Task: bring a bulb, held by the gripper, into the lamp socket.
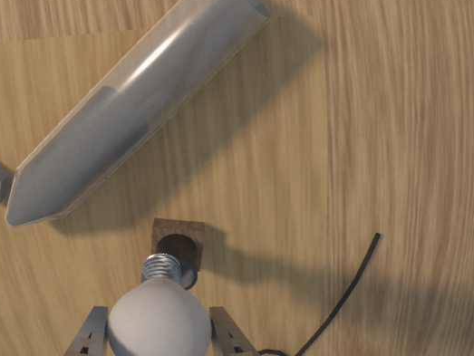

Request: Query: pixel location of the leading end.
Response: (161, 266)
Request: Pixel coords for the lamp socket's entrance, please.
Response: (174, 276)
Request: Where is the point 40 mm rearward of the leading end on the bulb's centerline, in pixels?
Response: (158, 350)
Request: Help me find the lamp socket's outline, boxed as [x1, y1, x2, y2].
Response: [155, 261, 193, 289]
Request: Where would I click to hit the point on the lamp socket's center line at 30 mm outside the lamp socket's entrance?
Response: (170, 328)
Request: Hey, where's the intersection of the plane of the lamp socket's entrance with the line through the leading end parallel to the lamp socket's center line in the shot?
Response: (162, 255)
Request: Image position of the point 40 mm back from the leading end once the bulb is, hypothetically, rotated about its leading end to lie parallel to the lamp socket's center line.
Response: (150, 343)
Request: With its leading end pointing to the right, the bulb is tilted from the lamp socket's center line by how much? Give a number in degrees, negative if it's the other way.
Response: -3.4
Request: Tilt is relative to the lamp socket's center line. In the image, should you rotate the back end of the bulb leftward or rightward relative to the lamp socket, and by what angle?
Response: Leftward, 3.4°
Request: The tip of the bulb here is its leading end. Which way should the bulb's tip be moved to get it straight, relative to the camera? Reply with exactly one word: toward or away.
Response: away
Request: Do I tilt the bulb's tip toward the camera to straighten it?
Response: No.
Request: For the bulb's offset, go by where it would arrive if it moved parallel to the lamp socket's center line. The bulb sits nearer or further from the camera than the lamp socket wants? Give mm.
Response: Nearer, 10 mm.
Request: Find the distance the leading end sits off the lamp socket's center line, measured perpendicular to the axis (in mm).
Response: 11 mm
